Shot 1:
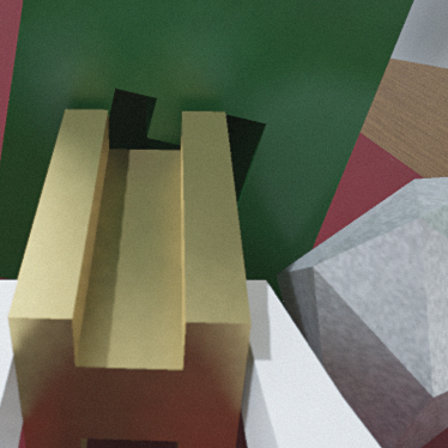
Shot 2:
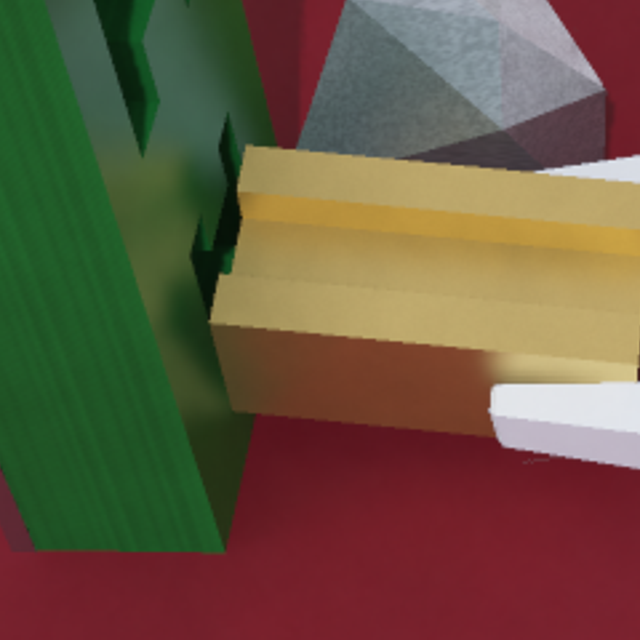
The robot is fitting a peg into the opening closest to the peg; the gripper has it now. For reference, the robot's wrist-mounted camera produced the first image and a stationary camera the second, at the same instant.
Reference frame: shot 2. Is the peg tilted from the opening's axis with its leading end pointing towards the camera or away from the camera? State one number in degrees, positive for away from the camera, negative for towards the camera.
-5

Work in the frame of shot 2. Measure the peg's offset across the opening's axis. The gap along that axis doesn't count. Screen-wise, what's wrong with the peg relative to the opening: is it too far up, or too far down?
It's too far down on the screen.

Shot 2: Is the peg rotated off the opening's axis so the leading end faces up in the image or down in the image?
Up

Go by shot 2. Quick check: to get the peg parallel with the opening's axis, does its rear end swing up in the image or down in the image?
Up

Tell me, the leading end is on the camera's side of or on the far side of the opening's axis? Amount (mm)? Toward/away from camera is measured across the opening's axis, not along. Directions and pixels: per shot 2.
Camera's side, 3.8 mm

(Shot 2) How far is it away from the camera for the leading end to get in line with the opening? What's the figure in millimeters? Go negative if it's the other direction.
3.8

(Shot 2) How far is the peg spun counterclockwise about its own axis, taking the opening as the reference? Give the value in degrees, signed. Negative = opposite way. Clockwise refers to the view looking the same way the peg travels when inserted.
13
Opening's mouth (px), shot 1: (171, 177)
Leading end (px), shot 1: (144, 181)
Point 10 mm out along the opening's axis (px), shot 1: (173, 193)
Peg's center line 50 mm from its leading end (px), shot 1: (136, 301)
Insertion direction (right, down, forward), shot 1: [0.00, -0.54, 0.84]
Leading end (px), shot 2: (239, 280)
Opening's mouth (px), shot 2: (228, 248)
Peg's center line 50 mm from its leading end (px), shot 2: (491, 304)
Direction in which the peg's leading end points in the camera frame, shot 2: [-0.99, -0.09, 0.04]
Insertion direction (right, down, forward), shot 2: [-0.99, 0.01, 0.11]
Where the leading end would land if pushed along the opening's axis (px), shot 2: (223, 280)
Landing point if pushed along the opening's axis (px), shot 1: (144, 176)

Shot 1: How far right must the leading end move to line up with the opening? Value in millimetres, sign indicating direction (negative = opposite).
7.2
